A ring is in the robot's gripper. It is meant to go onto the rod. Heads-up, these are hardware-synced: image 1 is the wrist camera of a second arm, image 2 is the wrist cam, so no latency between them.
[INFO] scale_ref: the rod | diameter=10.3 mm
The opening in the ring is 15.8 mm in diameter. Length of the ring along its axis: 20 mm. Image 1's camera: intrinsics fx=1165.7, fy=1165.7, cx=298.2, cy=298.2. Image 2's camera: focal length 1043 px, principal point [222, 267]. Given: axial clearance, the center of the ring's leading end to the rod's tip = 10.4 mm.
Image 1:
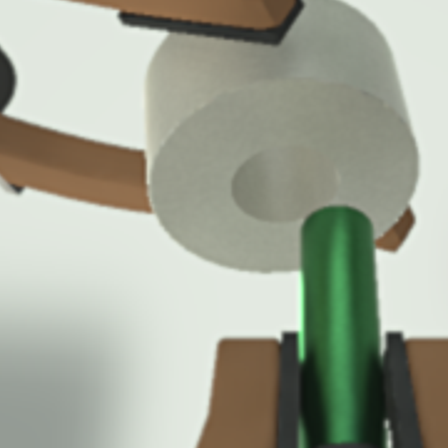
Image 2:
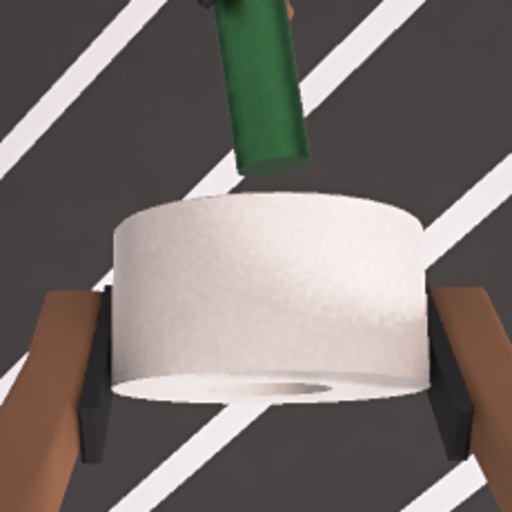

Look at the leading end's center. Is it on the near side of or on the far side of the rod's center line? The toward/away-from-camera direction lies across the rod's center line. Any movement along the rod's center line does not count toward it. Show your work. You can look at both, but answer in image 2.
Image 2: leading end at [267, 235], rod at [274, 167]
Image 1: leading end at [285, 185], rod at [337, 233]
Let g be the gap along the axis, d the offset away from image 2's camera, and s the offset to the right in image 2
s ≈ -2.3 mm
In image 2 it looks 8.5 mm out along the axis: 0.97 g + 0.23 d = 8.5
In image 1 it looks -7.3 mm across the axis (right is positive): 0.96 d + 0.29 s = -7.3
Solving: g = 10.4 mm, d = -6.9 mm
Final answer: near side
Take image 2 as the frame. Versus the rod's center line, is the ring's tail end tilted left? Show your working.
Leading end at [267, 235]
10 mm back along its center line: [268, 311]
If it were straight, that would be at [278, 311]
The difference has a component of 9.7 px left
At about 7.83 px/mm, that's 9.7 / 7.83 = 1.2 mm
Its tail end leans asin(1.2 / 10) = 7° that way, so its leading end points right
Final answer: yes
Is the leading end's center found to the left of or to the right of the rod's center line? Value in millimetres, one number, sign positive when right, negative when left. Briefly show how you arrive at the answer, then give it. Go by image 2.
Leading end at [267, 235], rod at [274, 167]
Gap along the axis ≈ 10.4 mm
Pushed straight on, it lands at [255, 157]
Its miss has a component of 16.8 px left
Scale that way ≈ 7.46 px/mm
Offset = 16.8 / 7.46 = 2.3 mm
Final answer: -2.3
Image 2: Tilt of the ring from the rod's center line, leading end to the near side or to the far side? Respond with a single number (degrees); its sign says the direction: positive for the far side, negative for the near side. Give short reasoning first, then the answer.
If it were straight, the ring would be seen about 80° from end-on
It's seen about 76° from end-on
Its tail end leans 80 - 76 = 4° to the near side, so its leading end points to the far side
Final answer: 4
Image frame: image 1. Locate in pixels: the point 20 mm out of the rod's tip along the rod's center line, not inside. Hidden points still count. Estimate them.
[334, 143]
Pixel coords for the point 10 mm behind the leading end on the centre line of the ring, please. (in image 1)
[278, 138]
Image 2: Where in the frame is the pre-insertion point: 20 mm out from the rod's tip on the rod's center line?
[295, 310]
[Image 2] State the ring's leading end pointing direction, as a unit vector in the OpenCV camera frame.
[-0.01, -0.98, 0.22]
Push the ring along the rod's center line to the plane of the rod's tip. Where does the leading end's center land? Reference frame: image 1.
[284, 234]
